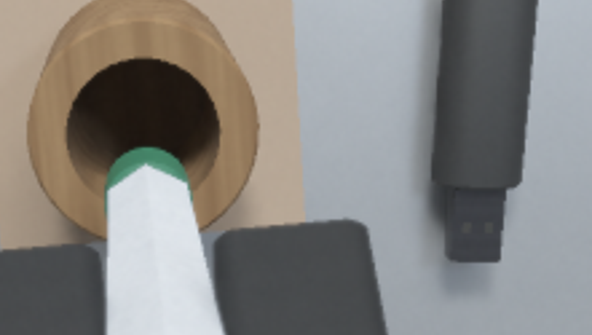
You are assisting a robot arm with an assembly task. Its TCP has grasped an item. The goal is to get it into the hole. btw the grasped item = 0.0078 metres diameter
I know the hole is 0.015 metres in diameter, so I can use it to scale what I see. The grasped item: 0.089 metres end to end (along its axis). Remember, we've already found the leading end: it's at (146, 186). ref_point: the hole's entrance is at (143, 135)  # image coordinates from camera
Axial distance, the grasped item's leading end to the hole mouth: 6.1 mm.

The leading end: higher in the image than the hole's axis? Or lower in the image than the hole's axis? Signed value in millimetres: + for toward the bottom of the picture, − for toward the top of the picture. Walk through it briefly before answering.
Leading end at (146, 186), hole at (143, 135)
Gap along the axis ≈ 6.1 mm
Pushed straight in, it lands at (145, 173)
Its miss has a component of 37.7 px toward the bottom of the picture
Scale that way ≈ 10.17 px/mm
Offset = 37.7 / 10.17 = 3.7 mm
=> 3.7
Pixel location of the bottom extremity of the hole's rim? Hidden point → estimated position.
(143, 210)
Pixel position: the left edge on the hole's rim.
(65, 135)
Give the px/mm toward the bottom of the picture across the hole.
10.3
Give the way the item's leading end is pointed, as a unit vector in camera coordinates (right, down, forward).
[-0.02, -0.29, 0.96]
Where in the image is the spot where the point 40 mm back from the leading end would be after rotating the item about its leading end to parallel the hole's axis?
(157, 321)
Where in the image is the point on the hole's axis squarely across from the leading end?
(144, 147)
